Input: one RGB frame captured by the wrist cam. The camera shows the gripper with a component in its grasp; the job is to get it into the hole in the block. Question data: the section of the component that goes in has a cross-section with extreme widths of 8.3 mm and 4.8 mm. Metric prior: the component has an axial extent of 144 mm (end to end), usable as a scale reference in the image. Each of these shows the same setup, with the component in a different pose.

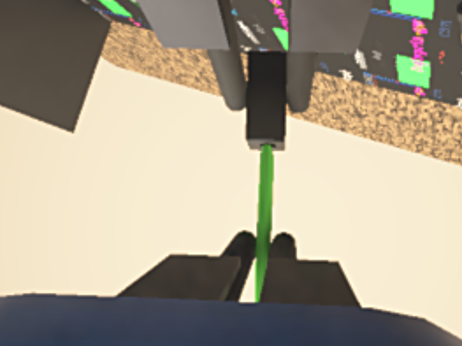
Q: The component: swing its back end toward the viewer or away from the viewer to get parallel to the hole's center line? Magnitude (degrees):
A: 15 degrees away

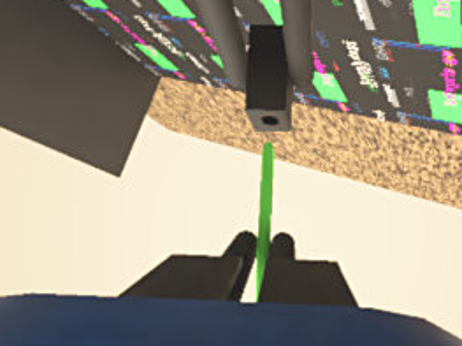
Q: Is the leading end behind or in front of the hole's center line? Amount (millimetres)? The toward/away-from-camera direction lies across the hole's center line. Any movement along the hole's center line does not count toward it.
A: 0 mm
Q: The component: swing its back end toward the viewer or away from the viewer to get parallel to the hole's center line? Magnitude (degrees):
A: 0 degrees

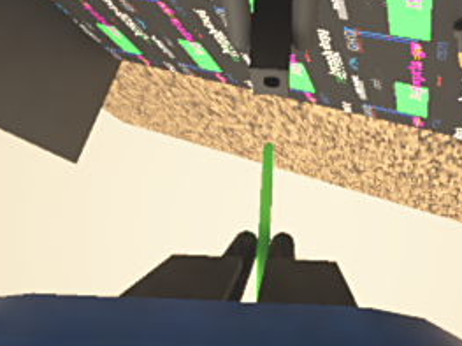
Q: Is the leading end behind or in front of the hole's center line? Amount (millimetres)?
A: 0 mm
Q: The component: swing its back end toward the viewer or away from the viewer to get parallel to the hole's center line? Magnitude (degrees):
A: 0 degrees
